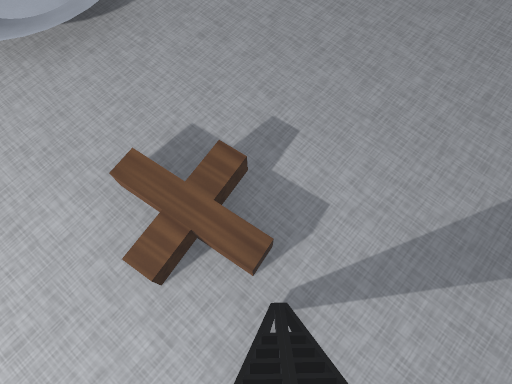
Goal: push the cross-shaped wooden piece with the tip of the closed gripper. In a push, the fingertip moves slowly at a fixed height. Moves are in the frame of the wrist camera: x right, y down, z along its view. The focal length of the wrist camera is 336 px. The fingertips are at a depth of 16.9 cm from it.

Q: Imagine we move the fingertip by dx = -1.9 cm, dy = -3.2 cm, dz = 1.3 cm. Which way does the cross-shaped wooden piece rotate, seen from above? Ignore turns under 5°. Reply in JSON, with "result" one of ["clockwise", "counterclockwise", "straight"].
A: {"result": "counterclockwise"}

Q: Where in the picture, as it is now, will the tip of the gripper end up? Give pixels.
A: [241, 240]

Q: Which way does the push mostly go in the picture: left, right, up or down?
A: up

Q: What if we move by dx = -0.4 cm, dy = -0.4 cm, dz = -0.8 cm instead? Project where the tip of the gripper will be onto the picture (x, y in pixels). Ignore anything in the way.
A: [271, 306]

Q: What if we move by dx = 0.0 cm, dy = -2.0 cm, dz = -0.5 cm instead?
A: [279, 271]
